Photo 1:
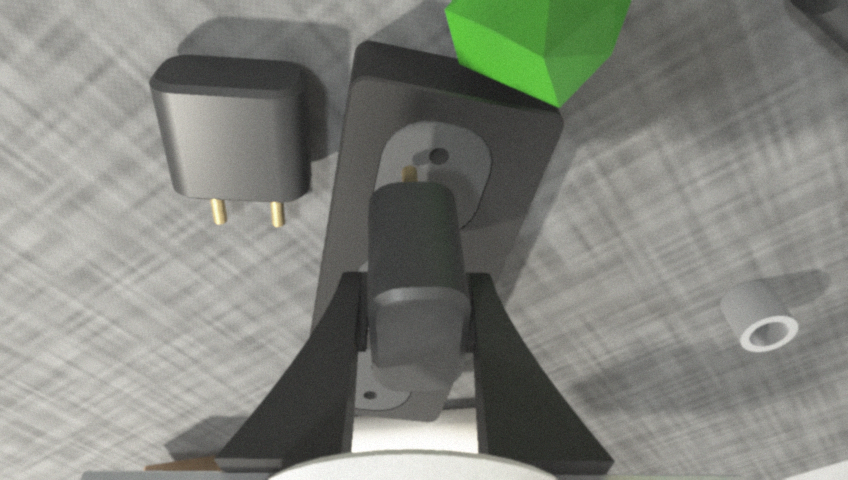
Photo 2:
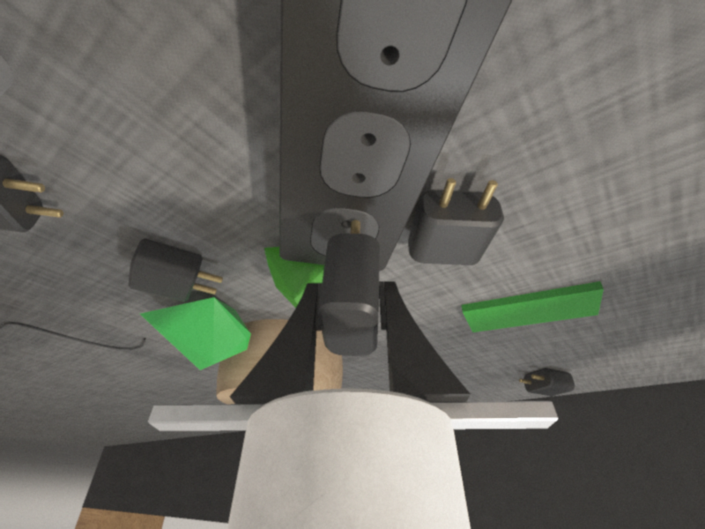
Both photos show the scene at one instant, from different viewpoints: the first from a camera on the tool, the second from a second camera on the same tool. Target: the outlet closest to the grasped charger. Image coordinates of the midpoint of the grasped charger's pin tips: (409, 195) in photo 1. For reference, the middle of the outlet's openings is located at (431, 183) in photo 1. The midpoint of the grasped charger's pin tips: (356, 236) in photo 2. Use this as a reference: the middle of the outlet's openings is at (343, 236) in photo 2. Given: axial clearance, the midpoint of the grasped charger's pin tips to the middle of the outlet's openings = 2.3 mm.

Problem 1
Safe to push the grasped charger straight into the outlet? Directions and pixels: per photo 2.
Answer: No. Swing the grasped charger's back end 6 deg away from the camera, pivoting on its tip. Turn it 12 deg clockwise, as seen from its back end. Move the grasped charger 6.3 mm left and 3.1 mm away from the camera. Then push it straight in.
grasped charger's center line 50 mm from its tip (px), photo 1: (418, 338)
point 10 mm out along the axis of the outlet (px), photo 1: (432, 203)
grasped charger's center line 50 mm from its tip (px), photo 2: (349, 327)
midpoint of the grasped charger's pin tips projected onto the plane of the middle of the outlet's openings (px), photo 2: (356, 233)
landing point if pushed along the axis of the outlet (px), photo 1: (409, 191)
